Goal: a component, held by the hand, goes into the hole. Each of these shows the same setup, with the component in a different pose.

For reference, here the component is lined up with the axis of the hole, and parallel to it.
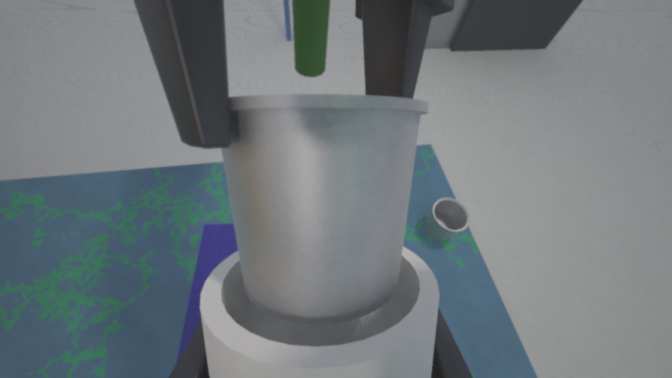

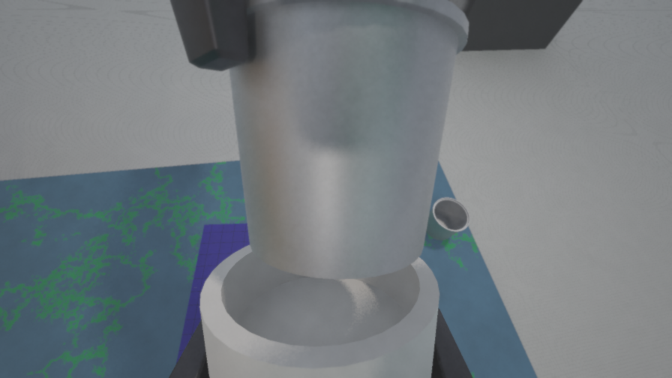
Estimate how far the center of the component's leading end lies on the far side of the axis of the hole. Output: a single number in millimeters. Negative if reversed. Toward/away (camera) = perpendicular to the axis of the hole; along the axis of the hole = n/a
-4.9

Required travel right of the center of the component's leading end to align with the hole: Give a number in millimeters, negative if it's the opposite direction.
-3.9
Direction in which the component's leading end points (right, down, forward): [-0.02, 0.98, 0.21]

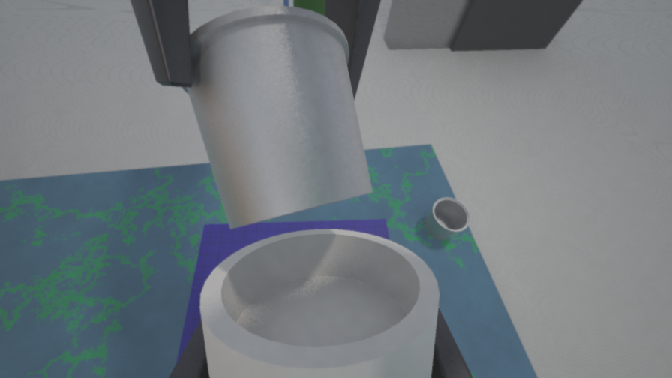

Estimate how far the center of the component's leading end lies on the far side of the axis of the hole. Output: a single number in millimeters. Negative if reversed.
8.3

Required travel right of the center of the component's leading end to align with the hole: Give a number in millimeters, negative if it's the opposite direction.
4.9
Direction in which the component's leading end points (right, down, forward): [0.25, 0.97, -0.05]

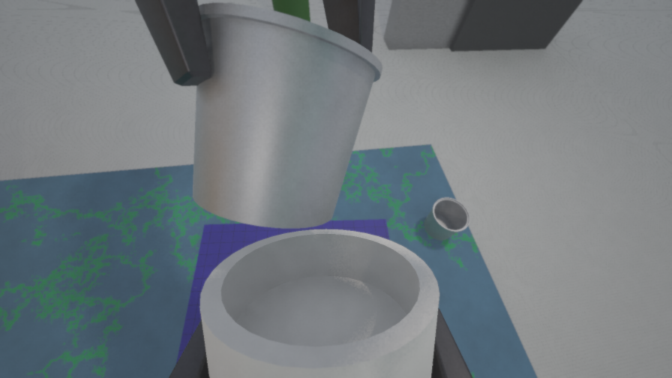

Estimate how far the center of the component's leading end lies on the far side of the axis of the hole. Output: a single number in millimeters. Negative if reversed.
15.4

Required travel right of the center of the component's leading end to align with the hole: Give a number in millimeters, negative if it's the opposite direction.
15.2
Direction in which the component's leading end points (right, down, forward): [-0.22, 0.95, 0.21]
